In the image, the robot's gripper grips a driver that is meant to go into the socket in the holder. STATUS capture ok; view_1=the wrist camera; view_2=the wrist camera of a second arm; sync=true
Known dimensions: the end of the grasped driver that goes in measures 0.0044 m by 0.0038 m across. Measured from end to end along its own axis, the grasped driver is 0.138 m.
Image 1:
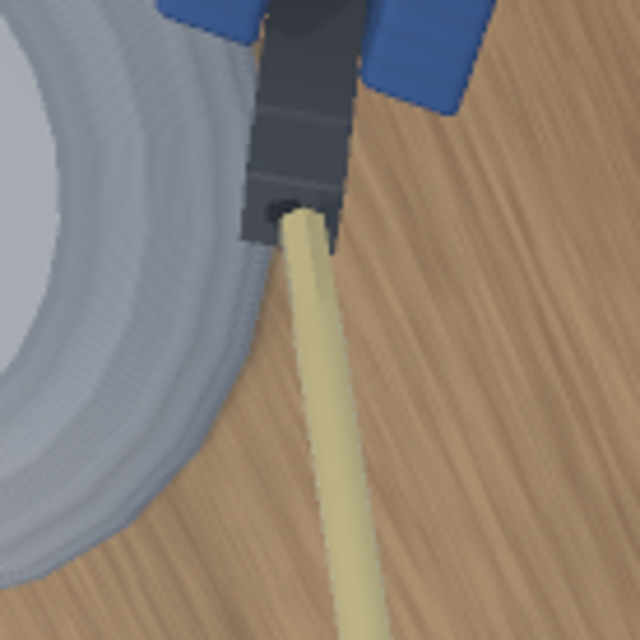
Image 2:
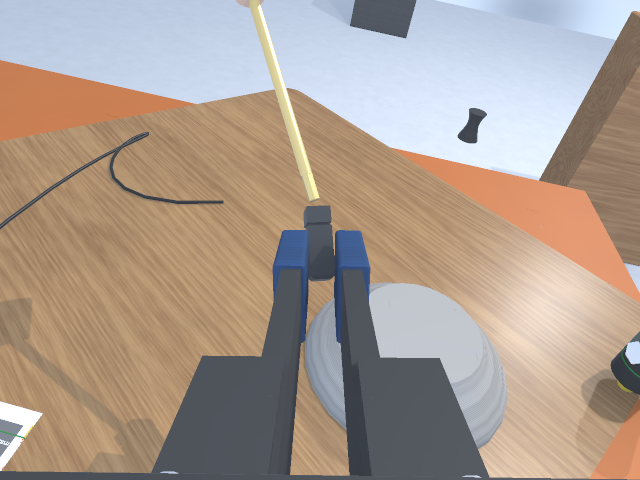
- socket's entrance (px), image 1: [290, 217]
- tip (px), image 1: [301, 221]
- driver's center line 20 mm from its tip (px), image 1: [330, 413]
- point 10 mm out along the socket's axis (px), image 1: [279, 312]
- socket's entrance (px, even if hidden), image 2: [316, 208]
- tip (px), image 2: [314, 200]
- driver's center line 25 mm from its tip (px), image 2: [295, 137]
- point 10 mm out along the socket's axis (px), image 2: [314, 183]
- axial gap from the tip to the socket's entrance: 2.4 mm
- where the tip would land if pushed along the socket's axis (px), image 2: [314, 206]
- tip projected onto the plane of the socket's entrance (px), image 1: [304, 198]
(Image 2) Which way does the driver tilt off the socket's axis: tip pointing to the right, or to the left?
right
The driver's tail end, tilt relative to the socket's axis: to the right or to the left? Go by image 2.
left
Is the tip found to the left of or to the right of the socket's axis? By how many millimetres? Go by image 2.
left, 0.5 mm
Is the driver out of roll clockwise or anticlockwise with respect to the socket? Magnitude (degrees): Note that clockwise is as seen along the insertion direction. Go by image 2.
Unclear from this view: probably between 13° clockwise and 22° anticlockwise. I'd look again from closer, or from another side.
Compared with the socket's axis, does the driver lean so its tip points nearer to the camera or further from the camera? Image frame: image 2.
further
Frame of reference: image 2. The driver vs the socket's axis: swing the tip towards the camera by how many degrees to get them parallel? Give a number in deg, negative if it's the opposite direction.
5
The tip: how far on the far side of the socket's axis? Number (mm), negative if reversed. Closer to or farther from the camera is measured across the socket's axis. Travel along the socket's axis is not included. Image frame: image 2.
-3.1
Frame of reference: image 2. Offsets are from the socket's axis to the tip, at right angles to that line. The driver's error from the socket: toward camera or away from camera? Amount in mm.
Toward camera, 3.1 mm.
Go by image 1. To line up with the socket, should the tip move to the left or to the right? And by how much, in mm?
left, 1.0 mm
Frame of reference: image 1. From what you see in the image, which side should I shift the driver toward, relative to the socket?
The left
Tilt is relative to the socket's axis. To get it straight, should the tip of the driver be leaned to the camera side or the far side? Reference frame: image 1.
Lean it 3° to the camera side.
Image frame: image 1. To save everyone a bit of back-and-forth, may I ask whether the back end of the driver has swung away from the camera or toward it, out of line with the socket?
Toward
